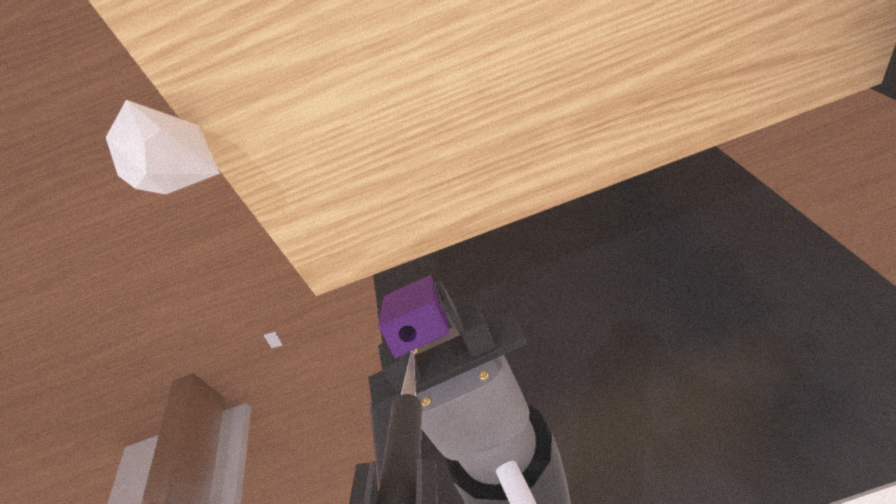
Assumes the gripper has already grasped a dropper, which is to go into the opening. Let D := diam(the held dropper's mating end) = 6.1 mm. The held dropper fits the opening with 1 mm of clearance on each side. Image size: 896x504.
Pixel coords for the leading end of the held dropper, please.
[412, 351]

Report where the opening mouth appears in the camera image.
[407, 333]

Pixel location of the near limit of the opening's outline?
[407, 325]

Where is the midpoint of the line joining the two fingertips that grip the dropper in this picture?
[398, 484]

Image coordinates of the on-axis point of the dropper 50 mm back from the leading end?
[406, 417]

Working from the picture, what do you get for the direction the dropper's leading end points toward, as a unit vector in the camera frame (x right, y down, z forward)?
[-0.03, -0.22, 0.97]

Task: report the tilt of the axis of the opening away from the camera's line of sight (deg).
22.4°

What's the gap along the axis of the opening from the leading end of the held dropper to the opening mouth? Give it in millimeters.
10 mm

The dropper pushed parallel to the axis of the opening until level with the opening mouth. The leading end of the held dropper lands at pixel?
[412, 342]

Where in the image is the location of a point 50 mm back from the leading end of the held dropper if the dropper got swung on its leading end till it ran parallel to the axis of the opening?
[412, 417]

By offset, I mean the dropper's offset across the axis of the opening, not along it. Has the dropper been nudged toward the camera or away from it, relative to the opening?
Away from it

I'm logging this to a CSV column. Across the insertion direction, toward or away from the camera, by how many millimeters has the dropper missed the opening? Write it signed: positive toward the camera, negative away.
-4

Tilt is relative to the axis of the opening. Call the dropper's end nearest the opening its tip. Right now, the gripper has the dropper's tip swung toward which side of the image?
Right

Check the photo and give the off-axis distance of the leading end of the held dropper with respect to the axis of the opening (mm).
5 mm
